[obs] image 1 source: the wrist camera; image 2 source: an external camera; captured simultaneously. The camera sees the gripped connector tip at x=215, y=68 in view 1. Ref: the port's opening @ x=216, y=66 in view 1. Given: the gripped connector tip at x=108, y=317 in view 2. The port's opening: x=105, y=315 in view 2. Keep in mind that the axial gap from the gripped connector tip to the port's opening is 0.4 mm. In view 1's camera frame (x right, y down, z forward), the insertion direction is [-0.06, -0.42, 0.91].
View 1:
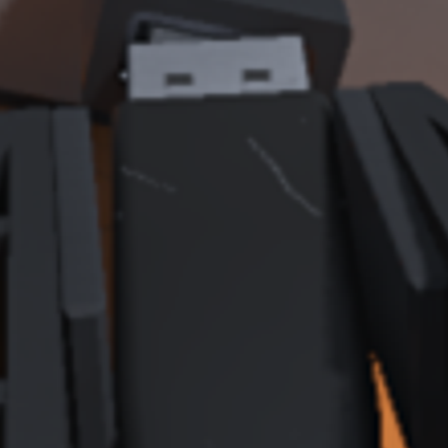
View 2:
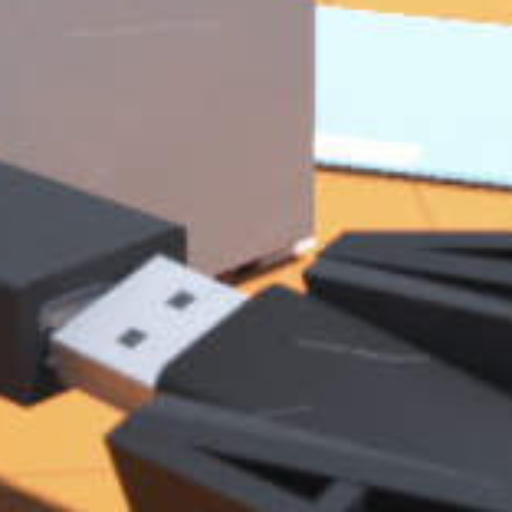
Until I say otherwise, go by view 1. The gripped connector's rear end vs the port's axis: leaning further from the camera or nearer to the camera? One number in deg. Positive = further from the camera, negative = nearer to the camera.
+4
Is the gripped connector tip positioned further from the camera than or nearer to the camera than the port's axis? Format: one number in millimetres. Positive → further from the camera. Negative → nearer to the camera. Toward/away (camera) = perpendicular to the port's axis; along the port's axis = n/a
0.0
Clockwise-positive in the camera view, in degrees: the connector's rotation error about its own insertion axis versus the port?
-16°
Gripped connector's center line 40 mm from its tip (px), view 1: x=244, y=400
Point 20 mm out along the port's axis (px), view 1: x=231, y=193
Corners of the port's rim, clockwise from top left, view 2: x=45, y=310, x=162, y=264, x=163, y=320, x=47, y=368
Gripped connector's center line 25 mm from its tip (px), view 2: x=353, y=434
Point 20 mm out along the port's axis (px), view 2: x=298, y=390
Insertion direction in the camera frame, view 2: [-0.77, -0.26, 0.58]
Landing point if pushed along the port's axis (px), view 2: x=104, y=316
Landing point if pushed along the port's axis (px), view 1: x=215, y=66
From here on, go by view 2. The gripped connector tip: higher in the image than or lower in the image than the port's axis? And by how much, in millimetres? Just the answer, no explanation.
Lower, 0.1 mm
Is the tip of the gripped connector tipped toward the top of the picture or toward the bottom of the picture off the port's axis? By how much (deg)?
Up, 3 deg
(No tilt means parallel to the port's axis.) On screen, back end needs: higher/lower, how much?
Higher, 3°
